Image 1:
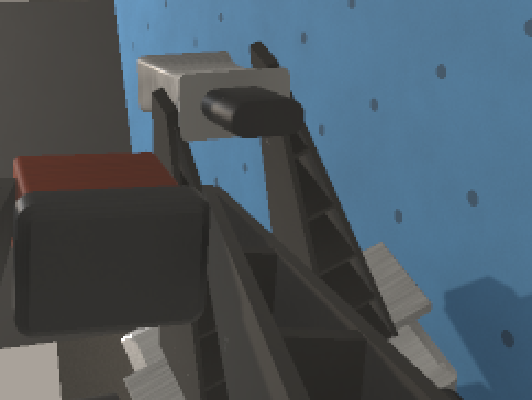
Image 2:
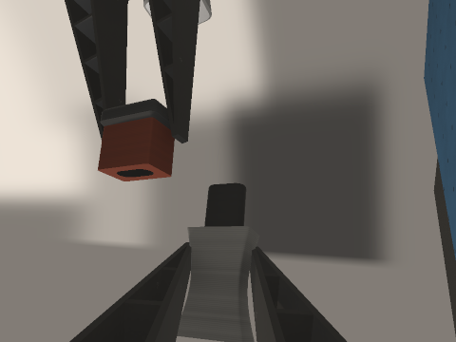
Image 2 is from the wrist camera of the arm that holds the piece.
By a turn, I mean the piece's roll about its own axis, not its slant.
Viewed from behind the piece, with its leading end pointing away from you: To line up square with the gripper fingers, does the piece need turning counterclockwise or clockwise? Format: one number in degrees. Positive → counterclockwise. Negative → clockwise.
-21.9
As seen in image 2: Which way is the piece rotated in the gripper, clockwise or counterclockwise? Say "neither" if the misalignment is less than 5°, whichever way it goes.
counterclockwise
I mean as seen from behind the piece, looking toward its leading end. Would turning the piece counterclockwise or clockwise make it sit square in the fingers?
clockwise
